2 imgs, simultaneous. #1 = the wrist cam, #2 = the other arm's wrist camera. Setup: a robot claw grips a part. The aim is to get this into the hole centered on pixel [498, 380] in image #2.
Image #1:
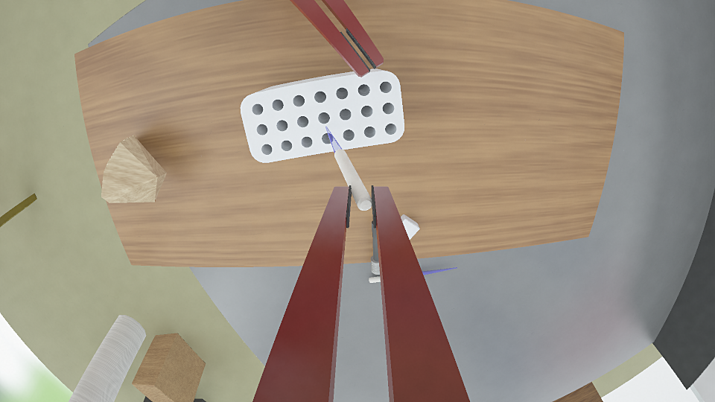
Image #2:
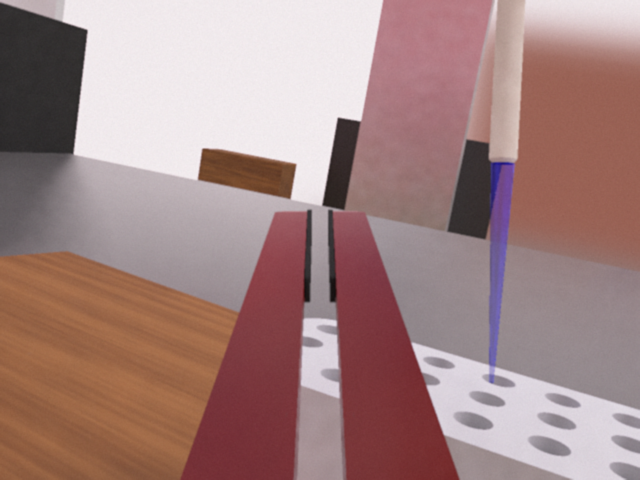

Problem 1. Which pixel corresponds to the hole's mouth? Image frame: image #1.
(327, 138)
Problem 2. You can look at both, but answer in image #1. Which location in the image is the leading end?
(326, 126)
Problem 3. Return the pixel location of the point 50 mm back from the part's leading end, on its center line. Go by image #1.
(339, 152)
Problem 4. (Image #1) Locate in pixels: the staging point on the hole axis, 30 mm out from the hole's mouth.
(325, 150)
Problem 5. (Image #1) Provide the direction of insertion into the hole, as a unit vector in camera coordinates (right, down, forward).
[-0.06, -0.43, 0.90]
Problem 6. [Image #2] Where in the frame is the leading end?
(491, 382)
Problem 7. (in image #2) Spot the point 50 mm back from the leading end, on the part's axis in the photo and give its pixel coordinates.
(502, 173)
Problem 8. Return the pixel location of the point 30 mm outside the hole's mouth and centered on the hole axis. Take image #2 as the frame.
(525, 265)
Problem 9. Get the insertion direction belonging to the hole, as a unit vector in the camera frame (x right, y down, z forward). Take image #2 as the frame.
[-0.17, 0.97, 0.16]
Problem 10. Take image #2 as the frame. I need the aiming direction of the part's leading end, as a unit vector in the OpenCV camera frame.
[-0.06, 1.00, -0.02]
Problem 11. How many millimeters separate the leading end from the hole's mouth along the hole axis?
1.8 mm
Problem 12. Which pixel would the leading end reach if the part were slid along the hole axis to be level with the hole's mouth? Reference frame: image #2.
(489, 390)
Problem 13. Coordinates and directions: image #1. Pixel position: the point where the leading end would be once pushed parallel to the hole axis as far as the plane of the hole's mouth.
(326, 126)
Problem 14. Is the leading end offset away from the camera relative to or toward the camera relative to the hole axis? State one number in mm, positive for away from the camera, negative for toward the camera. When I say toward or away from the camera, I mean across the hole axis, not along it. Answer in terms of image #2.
-9.0
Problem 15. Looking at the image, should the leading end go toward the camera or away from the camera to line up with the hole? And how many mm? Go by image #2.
away, 9.0 mm
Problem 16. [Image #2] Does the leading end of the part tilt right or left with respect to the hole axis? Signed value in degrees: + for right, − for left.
9
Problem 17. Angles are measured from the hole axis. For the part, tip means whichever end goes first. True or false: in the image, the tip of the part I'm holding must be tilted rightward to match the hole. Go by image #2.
False
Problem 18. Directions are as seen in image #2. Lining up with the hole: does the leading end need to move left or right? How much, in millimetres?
right, 1.6 mm
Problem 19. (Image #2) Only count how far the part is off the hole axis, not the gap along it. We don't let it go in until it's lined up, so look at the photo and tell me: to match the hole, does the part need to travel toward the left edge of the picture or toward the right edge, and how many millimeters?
Toward the right edge, 1.6 mm
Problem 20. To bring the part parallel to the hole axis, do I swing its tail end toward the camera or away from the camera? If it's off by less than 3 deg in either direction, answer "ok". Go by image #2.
toward
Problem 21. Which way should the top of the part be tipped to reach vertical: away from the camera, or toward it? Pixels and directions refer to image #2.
toward
